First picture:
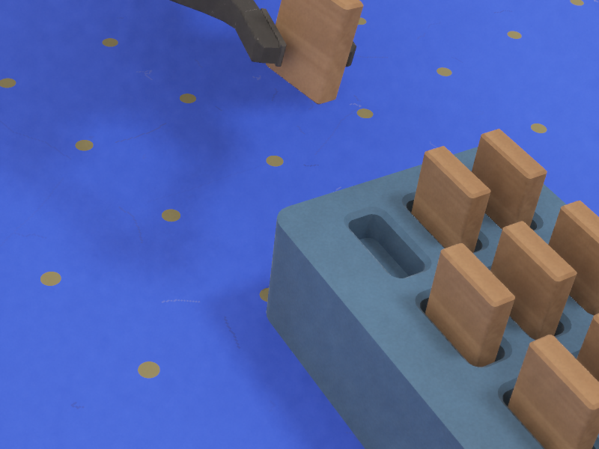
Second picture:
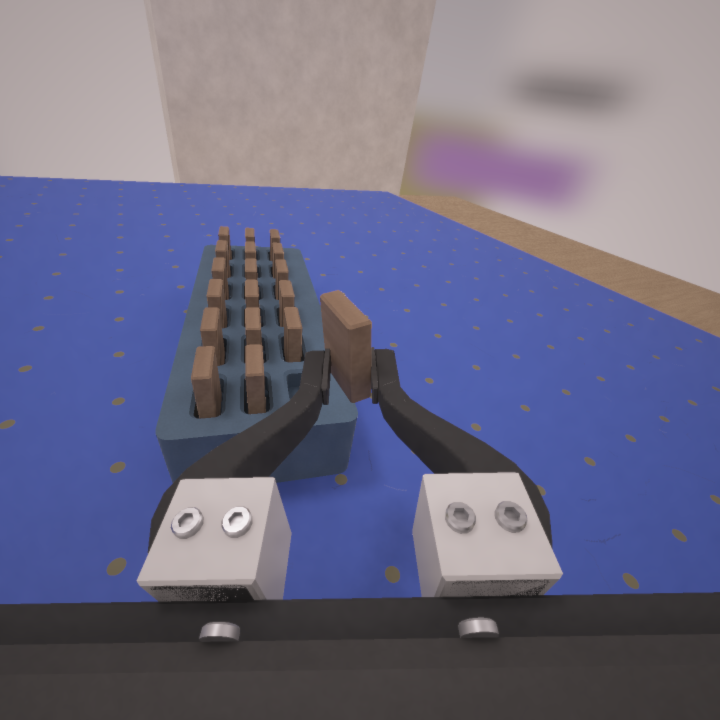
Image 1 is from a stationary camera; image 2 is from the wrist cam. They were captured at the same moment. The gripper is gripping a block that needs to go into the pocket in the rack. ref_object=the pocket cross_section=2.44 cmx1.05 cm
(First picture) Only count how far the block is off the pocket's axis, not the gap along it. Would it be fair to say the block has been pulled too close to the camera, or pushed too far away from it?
pushed
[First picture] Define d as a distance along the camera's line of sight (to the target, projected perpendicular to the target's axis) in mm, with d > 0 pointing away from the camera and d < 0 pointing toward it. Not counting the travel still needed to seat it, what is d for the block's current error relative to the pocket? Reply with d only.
19.6
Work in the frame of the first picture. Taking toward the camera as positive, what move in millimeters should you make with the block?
19.6 mm
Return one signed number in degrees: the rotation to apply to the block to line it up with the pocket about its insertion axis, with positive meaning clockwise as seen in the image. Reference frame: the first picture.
12
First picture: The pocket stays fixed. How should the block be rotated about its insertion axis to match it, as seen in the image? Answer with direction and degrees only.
clockwise 12 degrees
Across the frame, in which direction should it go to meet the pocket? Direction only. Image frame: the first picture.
right
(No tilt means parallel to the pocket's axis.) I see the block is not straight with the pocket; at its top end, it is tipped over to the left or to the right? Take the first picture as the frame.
It is tipped to the right.
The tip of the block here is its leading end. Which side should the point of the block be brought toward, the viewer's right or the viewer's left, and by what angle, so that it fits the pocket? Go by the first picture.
The viewer's right, 7°
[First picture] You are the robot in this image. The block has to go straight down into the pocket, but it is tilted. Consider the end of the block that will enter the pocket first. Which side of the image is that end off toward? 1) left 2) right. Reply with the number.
1
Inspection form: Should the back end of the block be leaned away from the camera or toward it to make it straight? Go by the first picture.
The back end should be leaned 5° toward the camera.
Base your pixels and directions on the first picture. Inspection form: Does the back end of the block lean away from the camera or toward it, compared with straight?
The back end leans 5° away from the camera.
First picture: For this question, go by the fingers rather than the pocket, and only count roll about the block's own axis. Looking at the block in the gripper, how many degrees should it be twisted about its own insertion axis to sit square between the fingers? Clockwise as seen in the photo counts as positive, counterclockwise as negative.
25°
